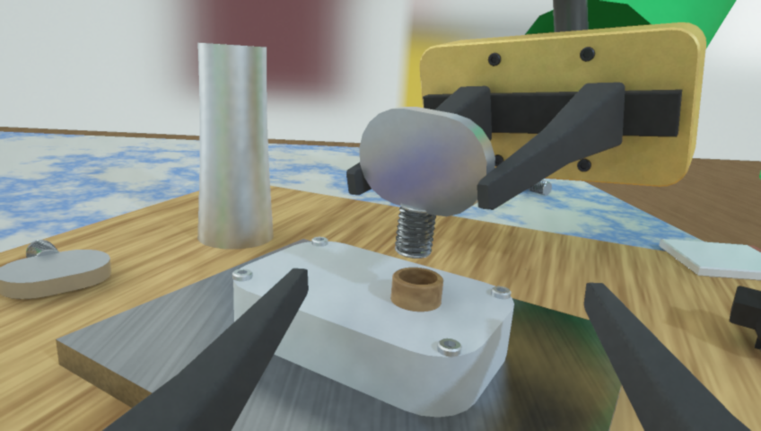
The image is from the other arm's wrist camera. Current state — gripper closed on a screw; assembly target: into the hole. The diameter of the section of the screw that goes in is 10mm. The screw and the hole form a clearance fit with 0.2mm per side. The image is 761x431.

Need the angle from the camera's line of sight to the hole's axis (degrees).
67 degrees
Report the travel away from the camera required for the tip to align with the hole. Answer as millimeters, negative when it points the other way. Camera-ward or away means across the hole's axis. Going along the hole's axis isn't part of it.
-0.9
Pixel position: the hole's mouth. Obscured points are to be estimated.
(418, 276)
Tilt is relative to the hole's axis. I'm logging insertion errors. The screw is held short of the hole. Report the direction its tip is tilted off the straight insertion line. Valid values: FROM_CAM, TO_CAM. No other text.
FROM_CAM
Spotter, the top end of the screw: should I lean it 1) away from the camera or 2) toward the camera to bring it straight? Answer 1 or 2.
1
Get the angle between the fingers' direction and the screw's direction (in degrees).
84 degrees
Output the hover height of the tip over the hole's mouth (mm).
6.7 mm
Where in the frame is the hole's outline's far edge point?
(418, 269)
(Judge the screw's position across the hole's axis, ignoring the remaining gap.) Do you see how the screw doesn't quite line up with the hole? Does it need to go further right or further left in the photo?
It needs to go further right.
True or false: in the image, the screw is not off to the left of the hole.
False
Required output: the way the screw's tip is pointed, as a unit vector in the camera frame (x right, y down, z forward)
[-0.09, 0.93, 0.35]
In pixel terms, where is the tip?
(412, 251)
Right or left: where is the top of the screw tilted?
right
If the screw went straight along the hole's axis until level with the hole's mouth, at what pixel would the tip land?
(410, 274)
